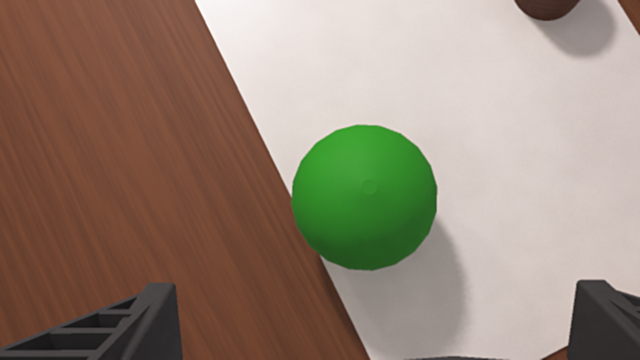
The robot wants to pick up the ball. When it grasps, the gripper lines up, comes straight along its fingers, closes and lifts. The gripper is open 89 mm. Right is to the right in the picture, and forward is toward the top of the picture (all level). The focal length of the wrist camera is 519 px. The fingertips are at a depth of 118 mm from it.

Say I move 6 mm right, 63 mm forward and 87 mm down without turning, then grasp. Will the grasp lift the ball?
No.

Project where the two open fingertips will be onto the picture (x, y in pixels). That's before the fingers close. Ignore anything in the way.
(260, 140) and (476, 138)

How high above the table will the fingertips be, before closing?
61 mm
